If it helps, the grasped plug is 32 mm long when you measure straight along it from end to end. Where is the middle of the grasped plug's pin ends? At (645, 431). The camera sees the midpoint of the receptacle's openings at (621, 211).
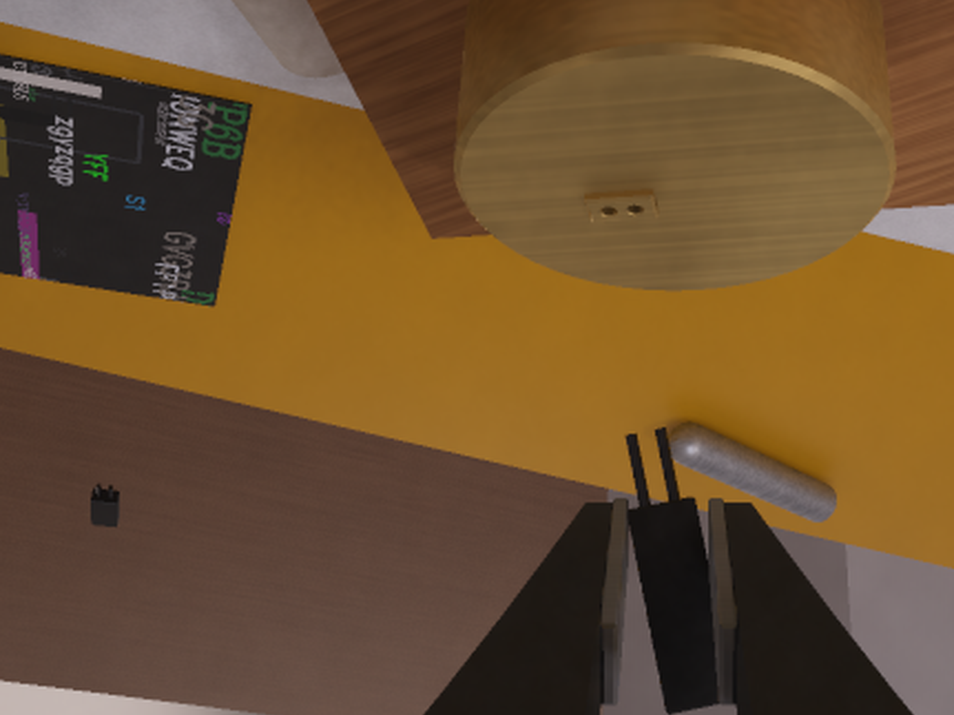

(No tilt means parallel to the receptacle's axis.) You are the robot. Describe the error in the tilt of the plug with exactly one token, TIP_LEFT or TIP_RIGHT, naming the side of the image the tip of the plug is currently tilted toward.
TIP_LEFT
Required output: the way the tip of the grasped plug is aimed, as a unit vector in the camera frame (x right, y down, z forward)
[-0.20, -0.96, 0.19]
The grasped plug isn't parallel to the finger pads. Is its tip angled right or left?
Left
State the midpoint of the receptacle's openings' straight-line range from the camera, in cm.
18.5 cm
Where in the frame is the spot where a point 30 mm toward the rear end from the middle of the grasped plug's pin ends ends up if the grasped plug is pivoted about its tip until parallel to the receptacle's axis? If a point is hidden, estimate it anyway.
(643, 688)
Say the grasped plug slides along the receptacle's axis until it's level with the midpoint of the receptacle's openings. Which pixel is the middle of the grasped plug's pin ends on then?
(647, 206)
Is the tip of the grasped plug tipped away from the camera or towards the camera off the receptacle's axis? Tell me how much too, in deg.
Towards, 16.9°
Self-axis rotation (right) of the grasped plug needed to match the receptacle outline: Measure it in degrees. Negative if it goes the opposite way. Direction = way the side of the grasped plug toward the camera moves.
-7.1
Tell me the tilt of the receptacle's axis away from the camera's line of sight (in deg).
58.0°
